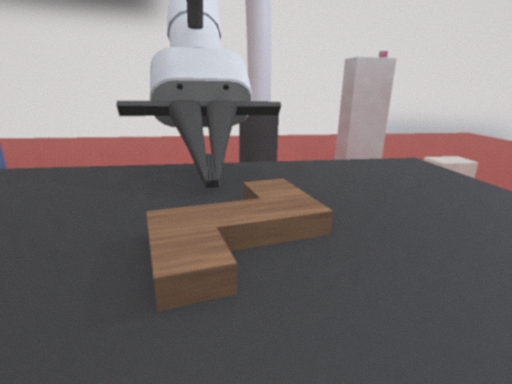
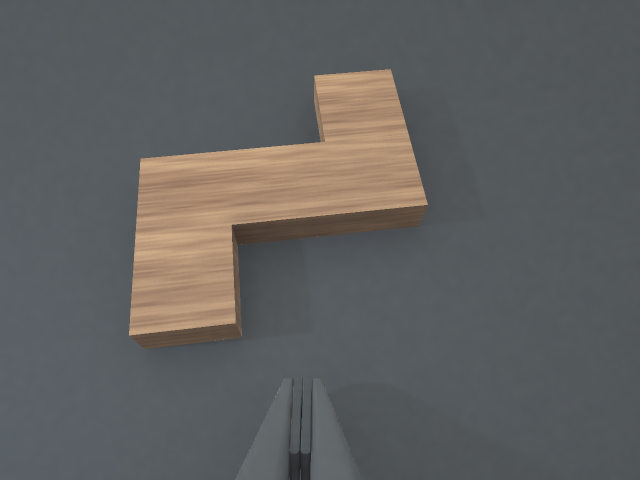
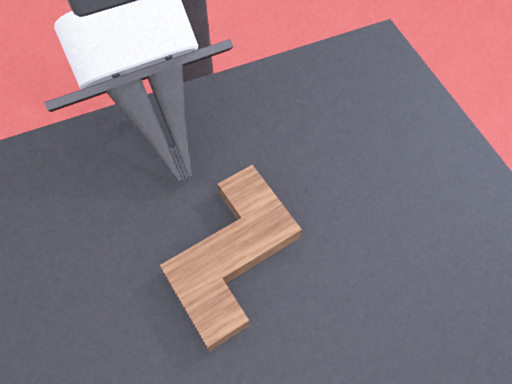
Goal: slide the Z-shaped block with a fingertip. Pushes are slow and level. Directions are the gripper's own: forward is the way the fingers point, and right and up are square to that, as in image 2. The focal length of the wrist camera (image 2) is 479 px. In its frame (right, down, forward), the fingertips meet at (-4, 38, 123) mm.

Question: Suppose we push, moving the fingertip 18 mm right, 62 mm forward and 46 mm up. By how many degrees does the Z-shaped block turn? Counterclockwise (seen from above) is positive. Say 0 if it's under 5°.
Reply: 29
